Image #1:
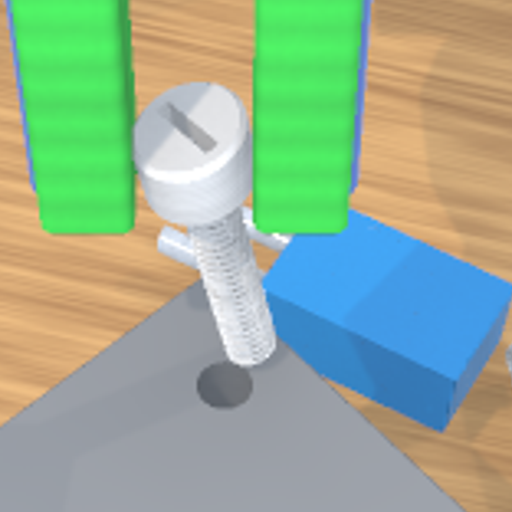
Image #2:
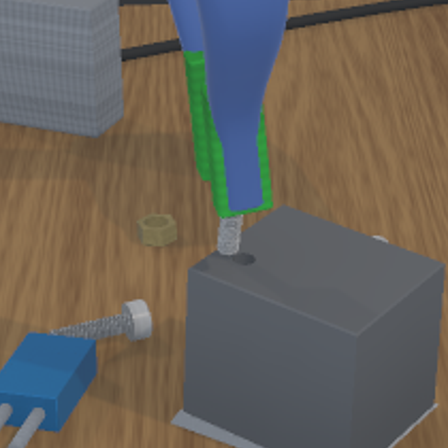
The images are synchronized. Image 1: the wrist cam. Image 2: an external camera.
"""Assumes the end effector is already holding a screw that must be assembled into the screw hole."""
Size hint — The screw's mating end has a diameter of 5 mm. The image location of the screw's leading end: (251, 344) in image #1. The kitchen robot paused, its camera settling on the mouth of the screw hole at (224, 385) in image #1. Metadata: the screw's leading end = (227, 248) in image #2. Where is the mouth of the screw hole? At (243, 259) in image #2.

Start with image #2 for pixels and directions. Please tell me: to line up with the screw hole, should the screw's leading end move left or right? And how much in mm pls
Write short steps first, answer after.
Leading end at (227, 248), screw hole at (243, 259)
Gap along the axis ≈ 1.6 mm
Pushed straight in, it lands at (227, 254)
Its miss has a component of 16.4 px left
Scale that way ≈ 4.45 px/mm
Offset = 16.4 / 4.45 = 3.7 mm
Final answer: right, 3.7 mm
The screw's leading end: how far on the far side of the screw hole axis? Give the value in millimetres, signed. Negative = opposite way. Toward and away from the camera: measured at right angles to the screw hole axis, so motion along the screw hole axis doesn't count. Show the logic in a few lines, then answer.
Image #2: leading end at (227, 248), screw hole at (243, 259)
Image #1: leading end at (251, 344), screw hole at (224, 385)
Let g be the gap along the axis, d the offset away from image #2's camera, and s the offset to the right in image #2
s ≈ -3.7 mm
In image #2 it looks 2.1 mm out along the axis: 0.87 g + 0.5 d = 2.1
In image #1 it looks 2.5 mm across the axis (right is positive): 0.96 d - 0.26 s = 2.5
Solving: g = 1.5 mm, d = 1.6 mm
Final answer: 1.6
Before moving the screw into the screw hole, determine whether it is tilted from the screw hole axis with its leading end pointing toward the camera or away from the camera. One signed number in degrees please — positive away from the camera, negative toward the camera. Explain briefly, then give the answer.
If it were straight, the screw would be seen about 60° from end-on
It's seen about 49° from end-on
Its back end leans 60 - 49 = 11° toward the camera, so its leading end points away from the camera
Final answer: 11
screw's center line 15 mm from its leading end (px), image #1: (214, 220)
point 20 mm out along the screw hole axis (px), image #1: (222, 215)
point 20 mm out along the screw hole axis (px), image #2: (247, 179)
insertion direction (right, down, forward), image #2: [-0.03, 0.95, 0.33]
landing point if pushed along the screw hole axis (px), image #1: (251, 356)
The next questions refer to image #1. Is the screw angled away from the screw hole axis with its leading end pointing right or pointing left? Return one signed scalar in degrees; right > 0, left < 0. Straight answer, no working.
12
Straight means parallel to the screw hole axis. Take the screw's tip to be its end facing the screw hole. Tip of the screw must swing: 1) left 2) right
1
